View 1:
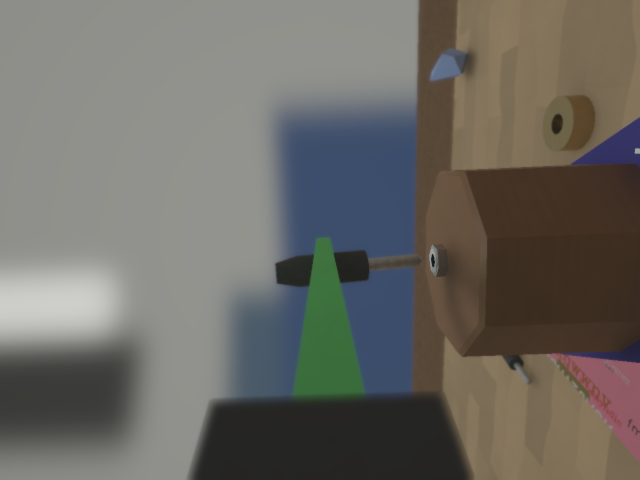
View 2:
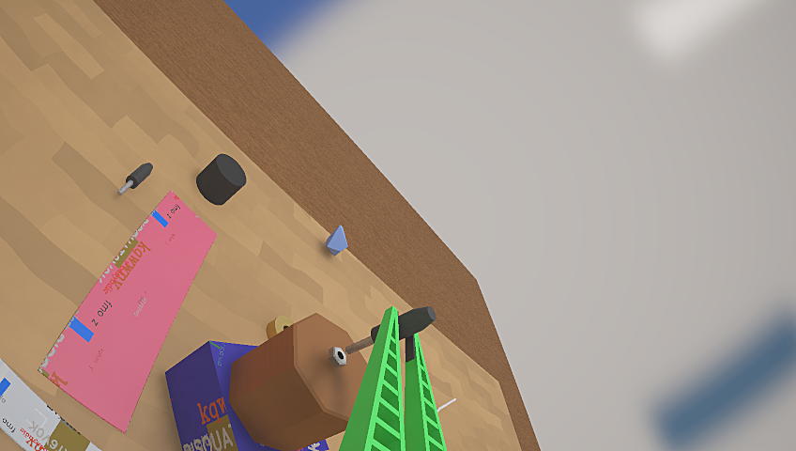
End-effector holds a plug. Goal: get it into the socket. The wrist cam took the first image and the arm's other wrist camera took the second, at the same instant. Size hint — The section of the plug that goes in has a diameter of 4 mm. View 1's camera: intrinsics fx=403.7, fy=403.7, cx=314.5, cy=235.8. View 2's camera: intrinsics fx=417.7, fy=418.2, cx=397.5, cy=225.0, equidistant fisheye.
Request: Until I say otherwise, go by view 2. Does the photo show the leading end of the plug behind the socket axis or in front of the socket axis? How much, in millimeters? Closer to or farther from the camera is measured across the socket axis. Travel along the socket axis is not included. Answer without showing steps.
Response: behind, 0.6 mm

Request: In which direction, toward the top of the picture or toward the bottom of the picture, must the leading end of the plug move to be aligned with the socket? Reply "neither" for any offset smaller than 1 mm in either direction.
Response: neither

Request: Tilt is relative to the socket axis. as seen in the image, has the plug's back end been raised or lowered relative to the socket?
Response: it's been lowered.

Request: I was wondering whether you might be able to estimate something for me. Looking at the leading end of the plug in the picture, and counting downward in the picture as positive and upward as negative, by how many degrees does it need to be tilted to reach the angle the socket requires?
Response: +5°

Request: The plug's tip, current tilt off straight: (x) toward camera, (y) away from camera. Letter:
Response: y

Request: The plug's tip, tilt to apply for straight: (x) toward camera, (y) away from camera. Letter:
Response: x

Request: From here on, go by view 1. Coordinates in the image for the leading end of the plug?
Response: (419, 260)

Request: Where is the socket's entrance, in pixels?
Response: (433, 260)

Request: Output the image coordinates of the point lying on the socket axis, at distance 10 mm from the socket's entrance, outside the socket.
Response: (401, 261)

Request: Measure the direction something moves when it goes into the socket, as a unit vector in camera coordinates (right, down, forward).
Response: [1.00, -0.04, -0.02]

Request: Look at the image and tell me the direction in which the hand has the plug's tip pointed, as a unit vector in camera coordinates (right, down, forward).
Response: [0.99, -0.08, 0.11]

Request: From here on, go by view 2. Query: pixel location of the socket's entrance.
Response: (340, 355)

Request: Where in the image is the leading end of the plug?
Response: (347, 350)

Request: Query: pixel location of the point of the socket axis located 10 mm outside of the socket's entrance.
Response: (356, 346)

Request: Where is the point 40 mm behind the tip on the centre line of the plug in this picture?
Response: (418, 319)

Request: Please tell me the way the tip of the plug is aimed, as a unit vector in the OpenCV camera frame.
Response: [-0.80, 0.47, 0.37]

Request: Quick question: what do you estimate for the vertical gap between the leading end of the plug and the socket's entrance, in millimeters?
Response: 4.1 mm

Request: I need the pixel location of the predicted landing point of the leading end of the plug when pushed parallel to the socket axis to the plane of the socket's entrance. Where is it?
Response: (340, 354)

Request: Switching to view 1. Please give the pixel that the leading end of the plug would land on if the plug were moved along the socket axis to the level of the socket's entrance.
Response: (432, 259)

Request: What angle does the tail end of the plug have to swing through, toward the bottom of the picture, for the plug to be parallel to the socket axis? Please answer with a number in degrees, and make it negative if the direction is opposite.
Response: -3

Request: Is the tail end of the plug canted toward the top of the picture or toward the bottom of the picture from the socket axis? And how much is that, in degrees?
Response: down, 3°
